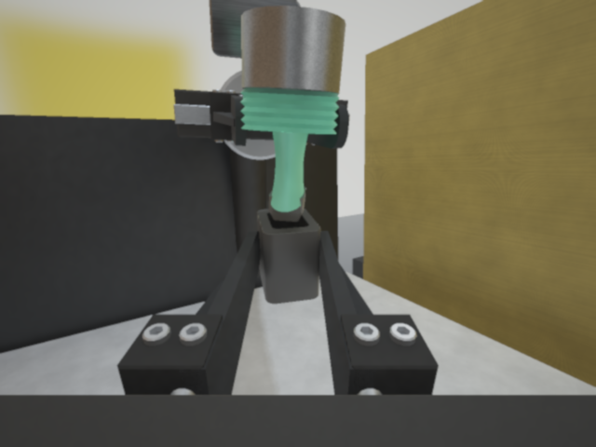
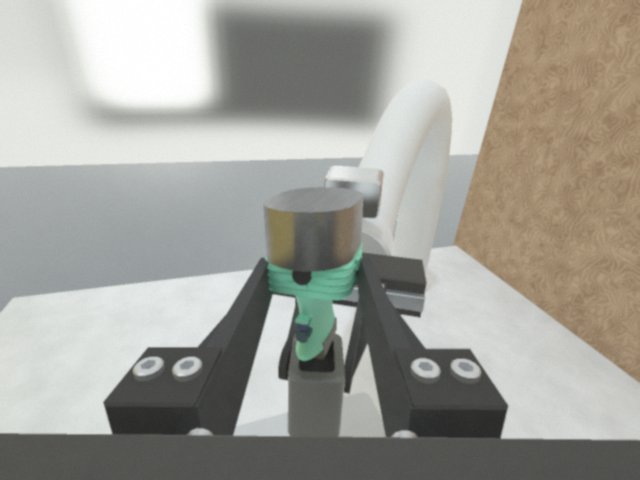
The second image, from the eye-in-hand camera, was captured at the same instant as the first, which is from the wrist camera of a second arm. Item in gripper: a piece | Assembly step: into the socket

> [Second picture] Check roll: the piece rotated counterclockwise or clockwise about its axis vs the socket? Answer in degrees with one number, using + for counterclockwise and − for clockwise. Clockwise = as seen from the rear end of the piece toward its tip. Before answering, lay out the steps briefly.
Across its tip, its midline runs from (306, 344) to (328, 348)
Matched to the socket, that would run from (306, 346) to (328, 346)
So it's rolled about 16° clockwise
=> -16
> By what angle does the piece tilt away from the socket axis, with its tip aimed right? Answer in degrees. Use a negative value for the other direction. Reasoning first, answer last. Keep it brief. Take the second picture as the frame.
Tip at (317, 346)
50 mm back along its center line: (316, 250)
If it were straight, that would be at (322, 251)
The difference has a component of 5.7 px left
At about 2.29 px/mm, that's 5.7 / 2.29 = 2.5 mm
Its rear end leans asin(2.5 / 50) = 3° that way, so its tip points right
=> 3
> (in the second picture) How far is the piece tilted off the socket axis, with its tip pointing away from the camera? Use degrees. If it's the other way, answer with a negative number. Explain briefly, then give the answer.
Tip at (317, 346)
50 mm back along its center line: (316, 250)
If it were straight, that would be at (322, 251)
The difference has a component of 1.0 px farther from the camera
At about 0.85 px/mm, that's 1.0 / 0.85 = 1.2 mm
Its rear end leans asin(1.2 / 50) = 1° that way, so its tip points closer to the camera
=> -1
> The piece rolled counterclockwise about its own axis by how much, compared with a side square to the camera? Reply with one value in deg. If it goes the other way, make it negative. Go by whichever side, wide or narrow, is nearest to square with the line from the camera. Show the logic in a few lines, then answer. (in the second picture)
Across its tip, its midline runs from (306, 344) to (328, 348)
Square to the camera, that would run from (306, 346) to (328, 346)
So it's rolled about 18° clockwise
=> -18
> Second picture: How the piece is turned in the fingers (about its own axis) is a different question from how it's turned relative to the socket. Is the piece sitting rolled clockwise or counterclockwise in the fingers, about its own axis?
clockwise
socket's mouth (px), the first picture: (286, 219)
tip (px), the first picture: (287, 214)
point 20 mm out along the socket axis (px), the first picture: (286, 176)
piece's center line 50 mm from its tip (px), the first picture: (292, 97)
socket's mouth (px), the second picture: (317, 354)
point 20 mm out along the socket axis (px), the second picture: (318, 318)
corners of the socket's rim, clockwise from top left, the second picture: (301, 338), (333, 339), (334, 372), (298, 370)
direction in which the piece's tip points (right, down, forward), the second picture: [0.01, 0.95, 0.32]
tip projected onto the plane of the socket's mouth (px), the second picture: (317, 351)
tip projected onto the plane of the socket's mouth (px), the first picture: (287, 220)
